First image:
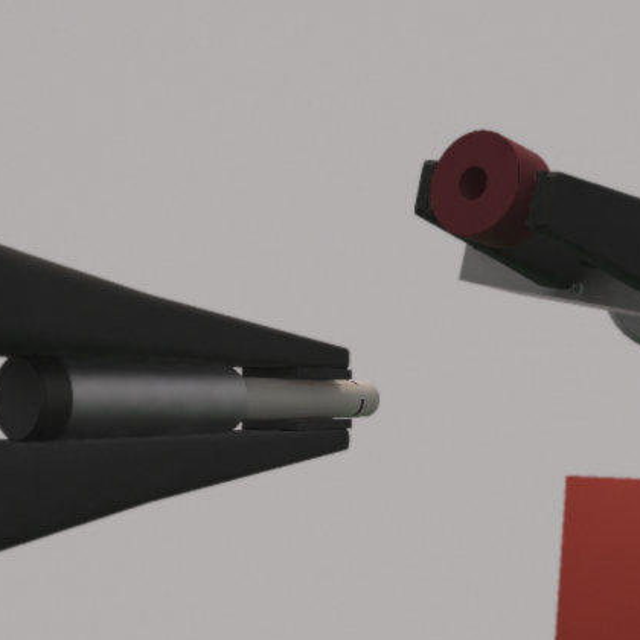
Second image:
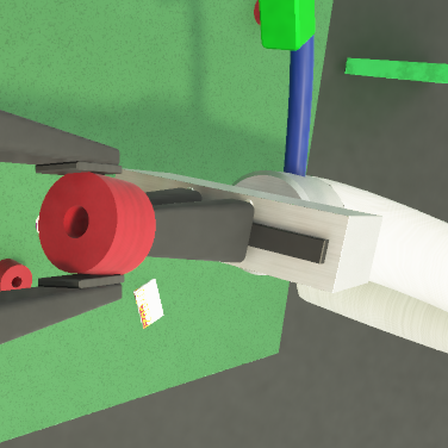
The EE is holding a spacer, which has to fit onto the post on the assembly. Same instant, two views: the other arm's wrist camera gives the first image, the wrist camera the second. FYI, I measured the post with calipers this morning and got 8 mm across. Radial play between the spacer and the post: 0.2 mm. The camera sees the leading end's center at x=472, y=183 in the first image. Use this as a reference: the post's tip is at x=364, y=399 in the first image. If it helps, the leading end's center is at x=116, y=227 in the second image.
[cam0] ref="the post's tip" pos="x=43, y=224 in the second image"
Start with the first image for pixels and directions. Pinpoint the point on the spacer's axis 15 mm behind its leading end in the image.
x=504, y=196
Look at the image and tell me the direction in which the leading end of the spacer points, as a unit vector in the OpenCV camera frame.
[-0.63, -0.04, -0.77]
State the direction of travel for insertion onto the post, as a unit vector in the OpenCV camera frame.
[-0.55, 0.00, -0.83]
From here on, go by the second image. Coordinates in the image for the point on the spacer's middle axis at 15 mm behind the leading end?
x=81, y=222
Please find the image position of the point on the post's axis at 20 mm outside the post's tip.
x=2, y=225
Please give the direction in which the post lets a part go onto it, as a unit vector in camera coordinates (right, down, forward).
[0.57, -0.03, 0.82]
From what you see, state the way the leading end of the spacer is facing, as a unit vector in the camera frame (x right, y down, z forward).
[0.58, 0.08, 0.81]
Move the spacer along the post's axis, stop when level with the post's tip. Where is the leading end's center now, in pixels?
x=173, y=226
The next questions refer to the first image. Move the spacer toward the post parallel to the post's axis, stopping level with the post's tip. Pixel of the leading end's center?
x=407, y=153
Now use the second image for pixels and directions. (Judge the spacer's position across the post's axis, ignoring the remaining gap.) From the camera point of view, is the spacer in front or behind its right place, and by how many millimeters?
In front, 54 mm
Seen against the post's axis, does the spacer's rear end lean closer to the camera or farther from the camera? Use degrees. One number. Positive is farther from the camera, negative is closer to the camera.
1
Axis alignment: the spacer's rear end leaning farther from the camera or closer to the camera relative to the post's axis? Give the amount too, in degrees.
farther, 1°
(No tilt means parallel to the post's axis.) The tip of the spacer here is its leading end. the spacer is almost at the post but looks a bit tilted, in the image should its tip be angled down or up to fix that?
its tip should be angled up.
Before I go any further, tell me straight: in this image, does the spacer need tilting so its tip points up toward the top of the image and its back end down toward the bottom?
Yes
